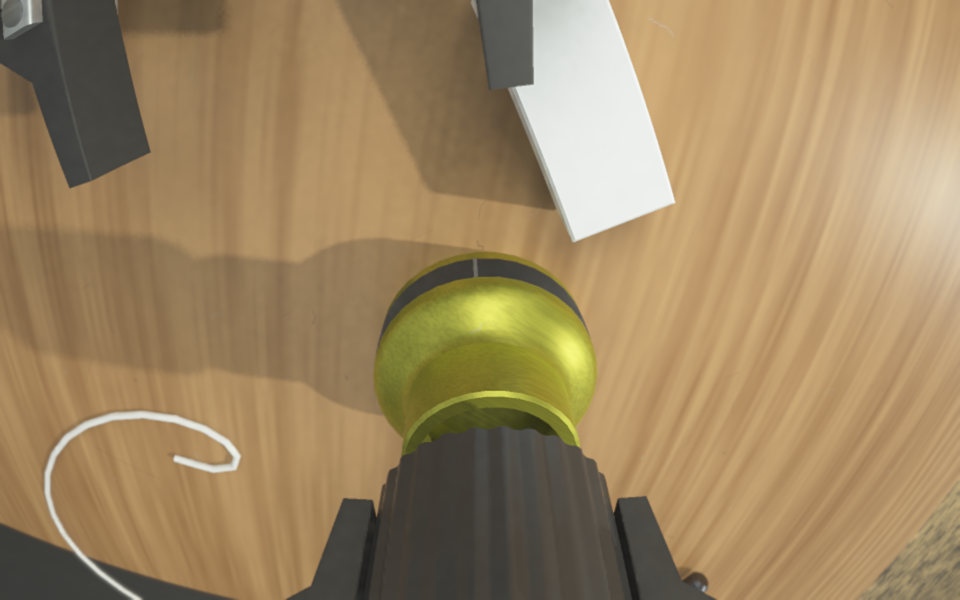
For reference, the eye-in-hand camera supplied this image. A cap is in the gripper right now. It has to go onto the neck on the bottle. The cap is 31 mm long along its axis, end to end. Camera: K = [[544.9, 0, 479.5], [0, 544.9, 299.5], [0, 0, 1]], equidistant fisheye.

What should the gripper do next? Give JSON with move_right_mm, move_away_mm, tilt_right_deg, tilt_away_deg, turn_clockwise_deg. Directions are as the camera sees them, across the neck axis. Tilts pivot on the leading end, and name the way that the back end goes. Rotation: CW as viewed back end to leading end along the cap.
{"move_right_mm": 0.0, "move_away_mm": 0.0, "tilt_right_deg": 2, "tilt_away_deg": -1, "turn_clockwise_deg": 0}
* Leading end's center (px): (494, 508)
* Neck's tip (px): (491, 463)
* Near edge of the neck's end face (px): (486, 396)
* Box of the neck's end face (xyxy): [405, 396, 577, 517]
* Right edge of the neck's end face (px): (577, 456)
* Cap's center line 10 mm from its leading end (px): (495, 552)
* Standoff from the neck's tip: 11.7 mm
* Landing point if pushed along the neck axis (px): (491, 464)
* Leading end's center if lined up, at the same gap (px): (494, 508)
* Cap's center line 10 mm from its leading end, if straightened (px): (497, 552)
